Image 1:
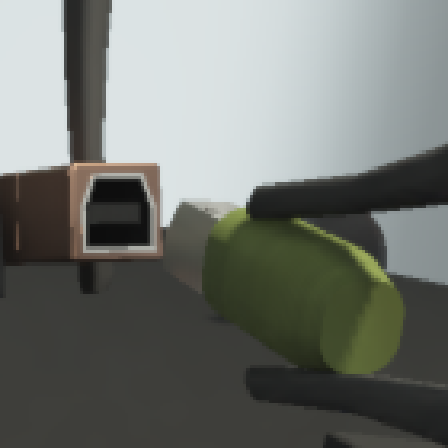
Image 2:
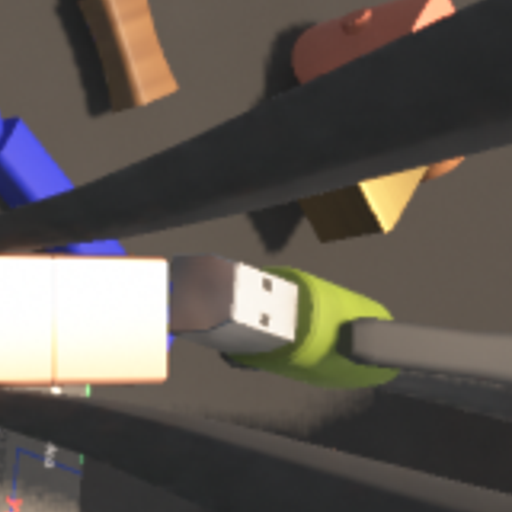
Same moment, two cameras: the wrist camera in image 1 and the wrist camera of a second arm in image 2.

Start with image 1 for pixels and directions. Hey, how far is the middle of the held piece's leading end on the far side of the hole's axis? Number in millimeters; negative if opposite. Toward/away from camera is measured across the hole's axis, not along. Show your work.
Image 1: leading end at (201, 234), hole at (118, 212)
Image 2: leading end at (201, 292), hole at (126, 319)
Let g be the gap along the axis, d the offset away from image 1's camera, and s the offset downward in image 1
s ≈ 2.9 mm
In image 1 it looks 8.4 mm out along the axis: 0.51 g + 0.86 d - 0.01 s = 8.4
In image 2 it looks 7.0 mm out along the axis: 0.74 g + 0.02 d - 0.68 s = 7.0
Solving: g = 12.1 mm, d = 2.7 mm
So: 2.7
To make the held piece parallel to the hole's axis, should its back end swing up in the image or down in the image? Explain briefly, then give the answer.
Leading end at (201, 234)
30 mm back along its center line: (334, 311)
If it were straight, that would be at (392, 224)
The difference has a component of 82.4 px down in the image
At about 11.47 px/mm, that's 82.4 / 11.47 = 7.2 mm
Its back end leans asin(7.2 / 30) = 14° that way, so its leading end points up in the image
So: Up
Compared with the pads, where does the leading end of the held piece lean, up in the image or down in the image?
Up
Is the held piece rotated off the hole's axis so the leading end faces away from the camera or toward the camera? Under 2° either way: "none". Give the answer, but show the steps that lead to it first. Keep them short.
Leading end at (201, 234)
30 mm back along its center line: (334, 311)
If it were straight, that would be at (392, 224)
The difference has a component of 51.5 px toward the camera
At about 9.15 px/mm, that's 51.5 / 9.15 = 5.6 mm
Its back end leans asin(5.6 / 30) = 11° that way, so its leading end points away from the camera
So: Away
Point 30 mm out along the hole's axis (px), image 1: (282, 199)
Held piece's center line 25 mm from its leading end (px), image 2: (324, 336)
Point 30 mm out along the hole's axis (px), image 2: (354, 319)
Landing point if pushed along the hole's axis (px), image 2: (105, 291)
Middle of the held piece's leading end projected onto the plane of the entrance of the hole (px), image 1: (140, 237)
